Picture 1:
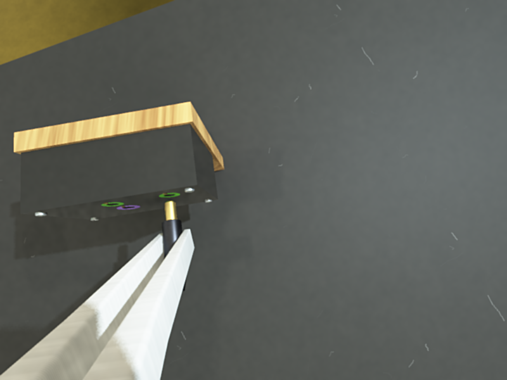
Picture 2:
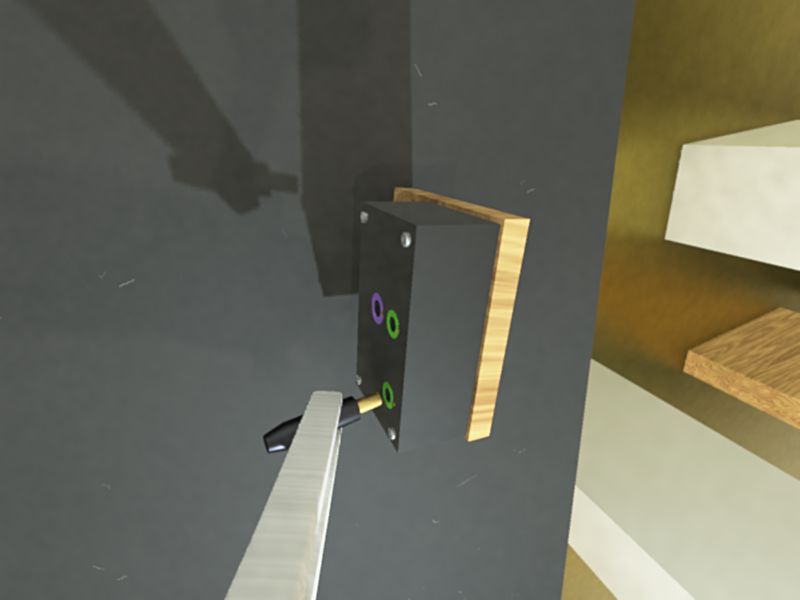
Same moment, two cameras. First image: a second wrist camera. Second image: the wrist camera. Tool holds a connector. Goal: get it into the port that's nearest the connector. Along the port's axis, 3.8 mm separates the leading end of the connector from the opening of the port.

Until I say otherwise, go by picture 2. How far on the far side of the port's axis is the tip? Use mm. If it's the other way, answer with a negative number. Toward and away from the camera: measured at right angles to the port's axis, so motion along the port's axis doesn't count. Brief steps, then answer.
Picture 2: tip at (379, 397), port at (387, 395)
Picture 1: tip at (169, 202), port at (169, 195)
Let g be the gap along the axis, d the offset away from picture 2's camera, and s the offset downward in picture 2
s ≈ 0.3 mm
In picture 2 it looks 3.4 mm out along the axis: 0.94 g + 0.35 d = 3.4
In picture 1 it looks -0.2 mm across the axis (right is positive): 0.85 d + 0.53 s = -0.2
Solving: g = 3.8 mm, d = -0.4 mm
Final answer: -0.4
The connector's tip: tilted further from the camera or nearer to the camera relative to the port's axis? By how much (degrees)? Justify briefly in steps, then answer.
If it were straight, the connector would be seen about 71° from end-on
It's seen about 65° from end-on
Its back end leans 71 - 65 = 6° nearer to the camera, so its tip points further from the camera
Final answer: 6° further
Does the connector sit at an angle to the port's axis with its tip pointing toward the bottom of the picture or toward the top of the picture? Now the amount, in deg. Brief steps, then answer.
Tip at (379, 397)
30 mm back along its center line: (306, 427)
If it were straight, that would be at (301, 413)
The difference has a component of 14.5 px toward the bottom of the picture
At about 2.91 px/mm, that's 14.5 / 2.91 = 5.0 mm
Its back end leans asin(5.0 / 30) = 10° that way, so its tip points toward the top of the picture
Final answer: 10° up
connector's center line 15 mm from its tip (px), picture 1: (172, 230)
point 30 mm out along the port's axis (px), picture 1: (175, 253)
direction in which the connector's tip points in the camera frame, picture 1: [-0.20, -0.91, 0.36]
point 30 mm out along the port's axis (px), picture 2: (312, 410)
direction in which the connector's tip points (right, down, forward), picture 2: [0.82, -0.22, 0.52]
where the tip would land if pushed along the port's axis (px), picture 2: (388, 396)
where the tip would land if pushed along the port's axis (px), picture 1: (169, 195)
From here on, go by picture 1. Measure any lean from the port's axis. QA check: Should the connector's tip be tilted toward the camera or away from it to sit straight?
The tip should be tilted 11° toward the camera.
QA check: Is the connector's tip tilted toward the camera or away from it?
The tip is tilted 11° away from the camera.
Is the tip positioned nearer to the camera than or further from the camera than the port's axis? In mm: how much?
0.5 mm nearer
